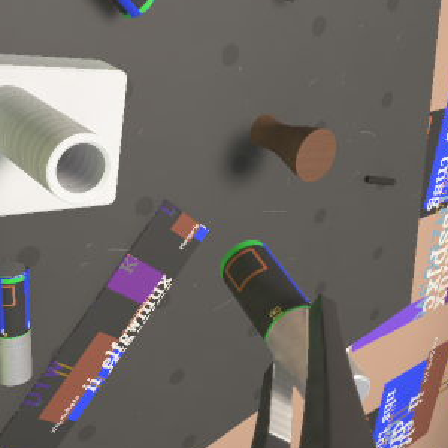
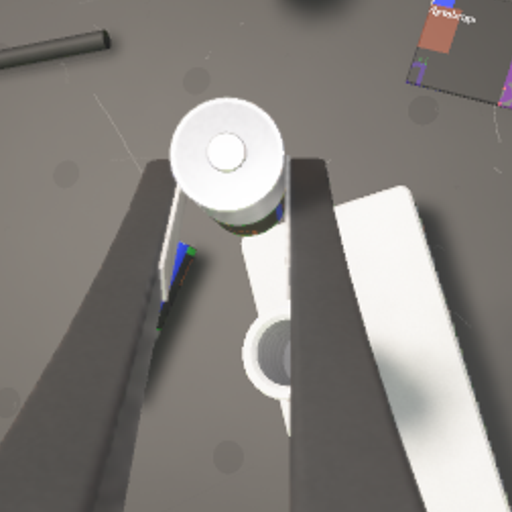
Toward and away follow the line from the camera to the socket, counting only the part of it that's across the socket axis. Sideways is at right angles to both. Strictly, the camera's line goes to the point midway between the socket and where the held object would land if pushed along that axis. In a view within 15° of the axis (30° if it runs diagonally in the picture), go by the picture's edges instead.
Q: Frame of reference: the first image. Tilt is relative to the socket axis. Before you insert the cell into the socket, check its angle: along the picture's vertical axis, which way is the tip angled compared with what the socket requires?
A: Up
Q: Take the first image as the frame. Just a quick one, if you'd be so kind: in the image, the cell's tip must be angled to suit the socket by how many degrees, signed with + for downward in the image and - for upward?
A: +14.9°
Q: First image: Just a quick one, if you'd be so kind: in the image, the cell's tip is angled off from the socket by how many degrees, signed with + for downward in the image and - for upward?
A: -14.9°
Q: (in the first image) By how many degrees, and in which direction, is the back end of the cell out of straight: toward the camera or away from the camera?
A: 2.9°, toward the camera
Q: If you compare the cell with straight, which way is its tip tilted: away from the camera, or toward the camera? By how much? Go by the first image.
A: Away from the camera, 2.9 degrees
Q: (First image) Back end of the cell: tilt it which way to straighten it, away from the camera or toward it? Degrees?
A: Away from the camera, 2.9°
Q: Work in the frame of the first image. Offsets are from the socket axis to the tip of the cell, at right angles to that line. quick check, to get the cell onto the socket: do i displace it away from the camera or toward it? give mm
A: toward the camera, 24 mm
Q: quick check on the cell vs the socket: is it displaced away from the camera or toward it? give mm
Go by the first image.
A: away from the camera, 24 mm
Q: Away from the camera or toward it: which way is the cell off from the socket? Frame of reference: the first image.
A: away
